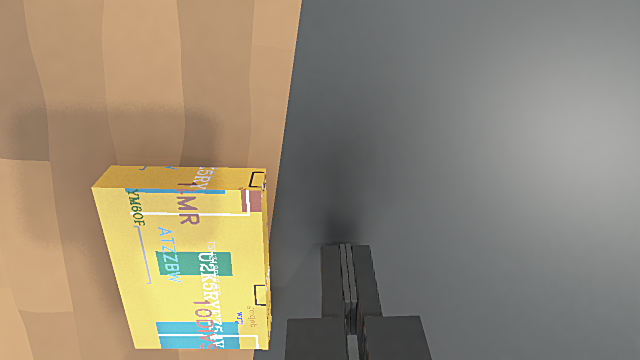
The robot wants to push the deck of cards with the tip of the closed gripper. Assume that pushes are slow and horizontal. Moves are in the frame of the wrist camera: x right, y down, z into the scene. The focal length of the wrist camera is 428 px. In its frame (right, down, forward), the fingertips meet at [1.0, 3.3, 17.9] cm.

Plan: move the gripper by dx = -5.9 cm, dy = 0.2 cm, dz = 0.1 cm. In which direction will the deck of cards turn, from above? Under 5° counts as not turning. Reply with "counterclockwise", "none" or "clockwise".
none

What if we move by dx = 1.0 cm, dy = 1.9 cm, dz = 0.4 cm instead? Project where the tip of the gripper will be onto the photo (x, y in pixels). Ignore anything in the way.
[367, 302]

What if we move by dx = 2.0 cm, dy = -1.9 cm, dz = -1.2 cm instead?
[398, 217]

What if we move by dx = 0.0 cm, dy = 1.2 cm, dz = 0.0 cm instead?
[343, 288]

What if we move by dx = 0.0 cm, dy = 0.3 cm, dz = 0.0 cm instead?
[344, 266]

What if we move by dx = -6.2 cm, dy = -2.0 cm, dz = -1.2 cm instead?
[188, 213]

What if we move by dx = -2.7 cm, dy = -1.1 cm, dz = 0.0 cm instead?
[279, 233]
